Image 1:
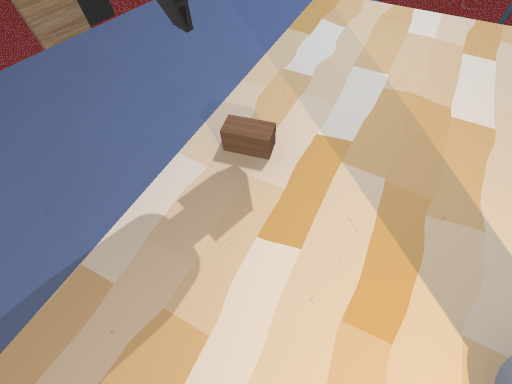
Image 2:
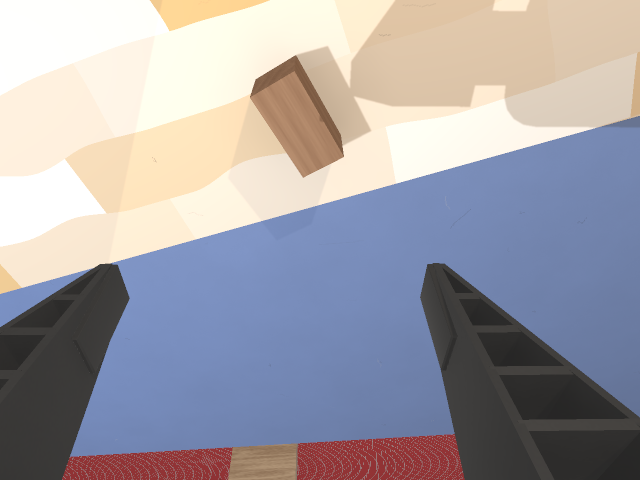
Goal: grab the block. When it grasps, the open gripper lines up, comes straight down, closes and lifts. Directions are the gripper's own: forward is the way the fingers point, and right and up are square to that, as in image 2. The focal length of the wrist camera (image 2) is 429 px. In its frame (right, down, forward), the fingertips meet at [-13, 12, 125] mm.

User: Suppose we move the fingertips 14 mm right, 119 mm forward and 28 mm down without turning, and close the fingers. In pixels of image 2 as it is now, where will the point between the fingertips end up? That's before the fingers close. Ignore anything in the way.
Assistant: [316, 170]

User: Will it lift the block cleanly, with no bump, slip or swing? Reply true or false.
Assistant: false
